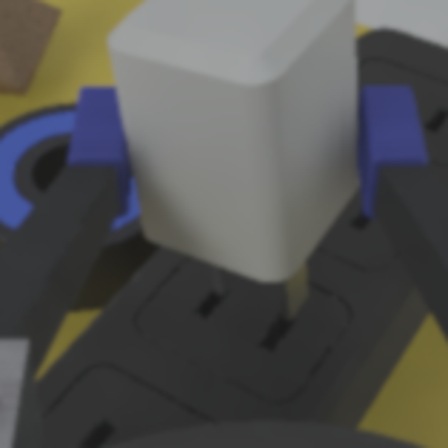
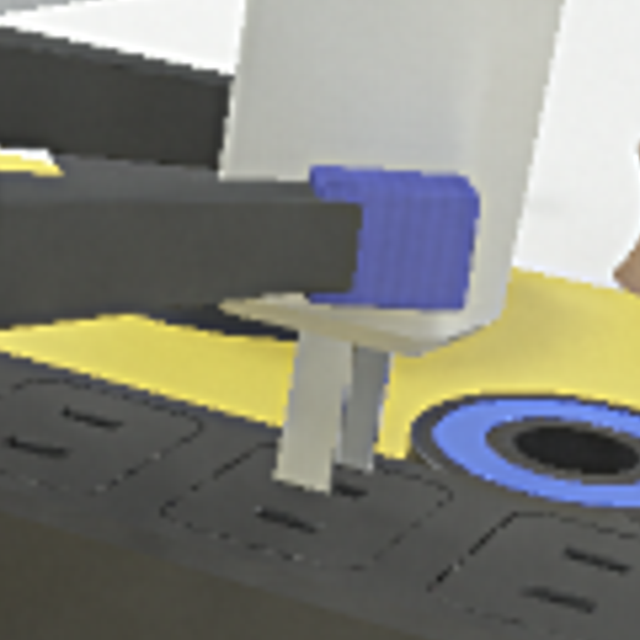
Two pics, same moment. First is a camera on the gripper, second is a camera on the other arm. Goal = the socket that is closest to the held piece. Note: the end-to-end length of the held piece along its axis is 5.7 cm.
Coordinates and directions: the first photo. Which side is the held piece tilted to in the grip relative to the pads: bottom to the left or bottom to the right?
right
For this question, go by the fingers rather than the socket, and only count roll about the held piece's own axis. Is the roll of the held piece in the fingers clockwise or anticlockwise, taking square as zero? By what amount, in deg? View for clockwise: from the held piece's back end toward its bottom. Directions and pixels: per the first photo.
32 degrees clockwise
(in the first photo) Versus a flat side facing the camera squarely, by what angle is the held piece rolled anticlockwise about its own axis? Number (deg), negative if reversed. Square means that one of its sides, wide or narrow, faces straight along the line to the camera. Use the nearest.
-34
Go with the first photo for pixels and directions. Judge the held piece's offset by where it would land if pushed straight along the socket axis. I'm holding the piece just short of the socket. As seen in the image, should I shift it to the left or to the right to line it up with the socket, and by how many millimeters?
To the left, 2.9 mm
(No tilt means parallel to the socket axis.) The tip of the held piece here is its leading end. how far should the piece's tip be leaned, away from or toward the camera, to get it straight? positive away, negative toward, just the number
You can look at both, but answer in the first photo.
+4°
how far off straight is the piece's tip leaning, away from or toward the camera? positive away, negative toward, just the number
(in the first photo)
-4°
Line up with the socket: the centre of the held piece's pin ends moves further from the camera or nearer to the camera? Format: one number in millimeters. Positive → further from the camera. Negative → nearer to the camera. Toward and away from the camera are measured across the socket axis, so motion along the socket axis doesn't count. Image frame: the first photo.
-0.8
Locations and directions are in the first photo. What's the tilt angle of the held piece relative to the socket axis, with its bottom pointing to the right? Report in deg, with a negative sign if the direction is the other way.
+6
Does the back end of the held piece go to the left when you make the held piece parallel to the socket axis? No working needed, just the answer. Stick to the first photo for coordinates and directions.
no
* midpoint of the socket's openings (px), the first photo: [243, 315]
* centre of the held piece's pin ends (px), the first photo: [261, 295]
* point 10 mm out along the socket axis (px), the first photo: [244, 276]
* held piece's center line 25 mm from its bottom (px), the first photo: [249, 180]
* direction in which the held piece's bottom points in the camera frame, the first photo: [0.10, 0.79, 0.60]
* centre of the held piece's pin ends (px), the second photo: [323, 477]
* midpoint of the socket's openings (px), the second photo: [310, 502]
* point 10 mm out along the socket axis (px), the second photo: [320, 420]
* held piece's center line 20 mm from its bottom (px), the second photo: [354, 301]
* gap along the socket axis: 4.4 mm
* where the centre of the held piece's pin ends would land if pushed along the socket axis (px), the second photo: [319, 512]
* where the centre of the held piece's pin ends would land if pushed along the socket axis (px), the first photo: [260, 312]
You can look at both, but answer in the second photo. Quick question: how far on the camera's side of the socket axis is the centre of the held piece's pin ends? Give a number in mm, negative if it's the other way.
+2.8
